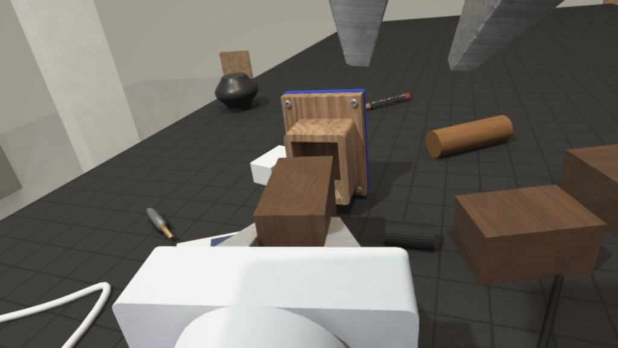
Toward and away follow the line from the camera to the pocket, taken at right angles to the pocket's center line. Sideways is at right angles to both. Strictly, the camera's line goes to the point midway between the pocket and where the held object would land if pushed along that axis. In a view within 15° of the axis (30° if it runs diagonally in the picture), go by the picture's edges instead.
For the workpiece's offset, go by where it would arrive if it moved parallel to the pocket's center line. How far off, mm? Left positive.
-1.2 mm

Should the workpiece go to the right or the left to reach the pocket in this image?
The left

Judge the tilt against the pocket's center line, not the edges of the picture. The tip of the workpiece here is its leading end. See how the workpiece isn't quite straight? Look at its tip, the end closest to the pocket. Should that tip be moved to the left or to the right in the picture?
Right

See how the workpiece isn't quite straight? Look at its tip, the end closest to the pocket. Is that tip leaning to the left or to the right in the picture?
Left

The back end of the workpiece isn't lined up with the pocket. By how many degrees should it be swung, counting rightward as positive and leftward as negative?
-9°

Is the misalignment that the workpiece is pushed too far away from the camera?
No

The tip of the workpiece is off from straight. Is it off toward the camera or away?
away

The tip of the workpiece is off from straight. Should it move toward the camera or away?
toward

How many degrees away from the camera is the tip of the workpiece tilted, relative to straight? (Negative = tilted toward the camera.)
6°
